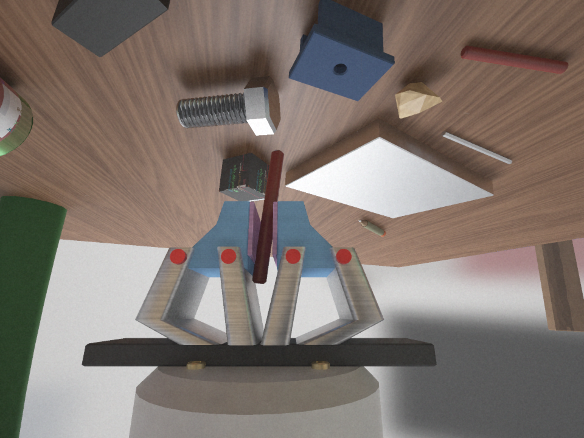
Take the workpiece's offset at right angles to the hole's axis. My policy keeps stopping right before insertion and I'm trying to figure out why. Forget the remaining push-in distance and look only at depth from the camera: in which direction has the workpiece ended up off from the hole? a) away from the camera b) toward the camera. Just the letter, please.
a
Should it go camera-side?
Yes.
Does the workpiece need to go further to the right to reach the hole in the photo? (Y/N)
Y
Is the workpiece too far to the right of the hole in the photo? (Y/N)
N
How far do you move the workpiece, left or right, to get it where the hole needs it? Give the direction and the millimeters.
22.7 mm right
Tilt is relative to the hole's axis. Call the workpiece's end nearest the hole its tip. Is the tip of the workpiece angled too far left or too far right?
Too far right
